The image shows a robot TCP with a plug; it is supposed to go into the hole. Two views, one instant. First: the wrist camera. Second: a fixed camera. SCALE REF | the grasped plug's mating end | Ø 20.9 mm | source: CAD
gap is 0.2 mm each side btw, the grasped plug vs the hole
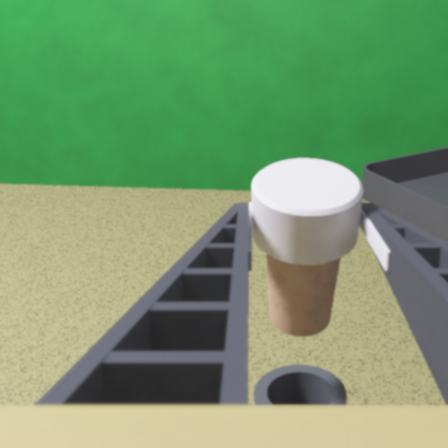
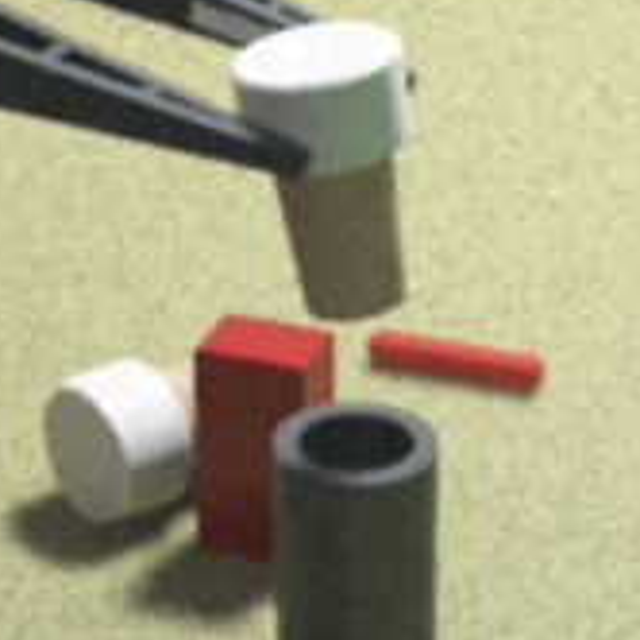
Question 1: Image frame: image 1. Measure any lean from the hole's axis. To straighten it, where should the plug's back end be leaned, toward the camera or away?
It should be leaned away from the camera.
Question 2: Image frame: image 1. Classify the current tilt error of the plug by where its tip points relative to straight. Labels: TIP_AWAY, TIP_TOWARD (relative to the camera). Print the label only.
TIP_AWAY
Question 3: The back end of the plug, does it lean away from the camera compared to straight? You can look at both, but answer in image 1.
No
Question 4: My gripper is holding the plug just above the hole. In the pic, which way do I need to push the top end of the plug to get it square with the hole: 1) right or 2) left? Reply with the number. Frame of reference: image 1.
2
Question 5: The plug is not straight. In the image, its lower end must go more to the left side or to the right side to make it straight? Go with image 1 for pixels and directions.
right
